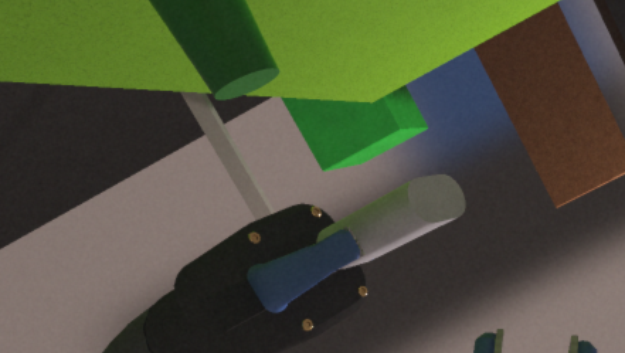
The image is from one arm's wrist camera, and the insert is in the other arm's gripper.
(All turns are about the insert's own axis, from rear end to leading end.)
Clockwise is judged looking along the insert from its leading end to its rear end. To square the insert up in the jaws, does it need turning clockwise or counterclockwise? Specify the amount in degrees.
counterclockwise, 10 deg
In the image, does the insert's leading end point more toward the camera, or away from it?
toward
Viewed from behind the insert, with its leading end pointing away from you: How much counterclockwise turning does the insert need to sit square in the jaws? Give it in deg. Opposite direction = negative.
-10
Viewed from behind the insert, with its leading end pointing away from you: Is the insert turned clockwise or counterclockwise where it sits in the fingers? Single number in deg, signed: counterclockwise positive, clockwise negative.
+10
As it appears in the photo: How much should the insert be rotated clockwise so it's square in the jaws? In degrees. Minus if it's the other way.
-10
